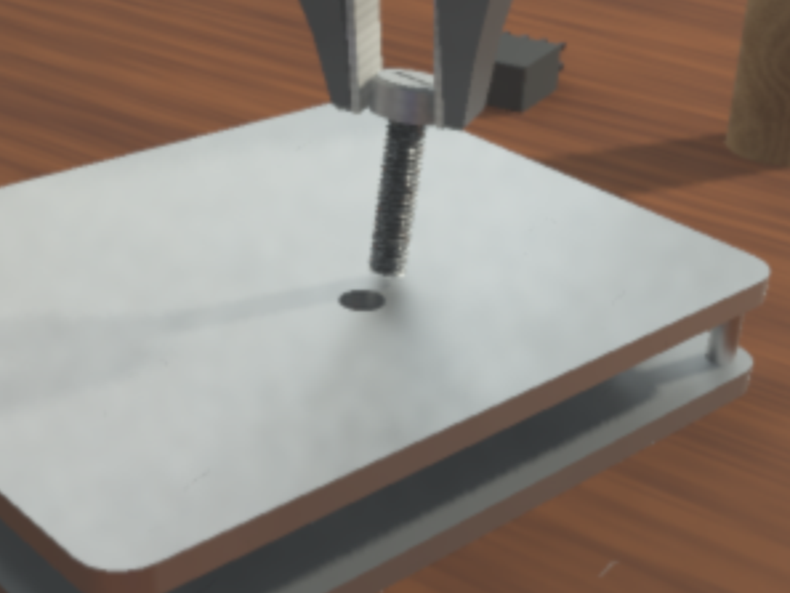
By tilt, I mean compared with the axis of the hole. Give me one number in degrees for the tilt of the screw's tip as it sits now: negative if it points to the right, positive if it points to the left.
+6°
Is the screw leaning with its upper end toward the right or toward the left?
Its upper end is leaning toward the right.
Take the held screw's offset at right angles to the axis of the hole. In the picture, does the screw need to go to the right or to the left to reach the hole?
It needs to go to the left.
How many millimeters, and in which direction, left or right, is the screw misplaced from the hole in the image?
3.5 mm, right
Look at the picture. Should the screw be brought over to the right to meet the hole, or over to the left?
left
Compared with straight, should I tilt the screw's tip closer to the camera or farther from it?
Farther from the camera.
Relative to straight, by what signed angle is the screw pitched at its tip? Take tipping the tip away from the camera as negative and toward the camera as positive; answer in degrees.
+6°
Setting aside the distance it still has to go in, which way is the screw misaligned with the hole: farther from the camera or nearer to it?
Farther
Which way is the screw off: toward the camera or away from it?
Away from the camera, 6.5 mm.
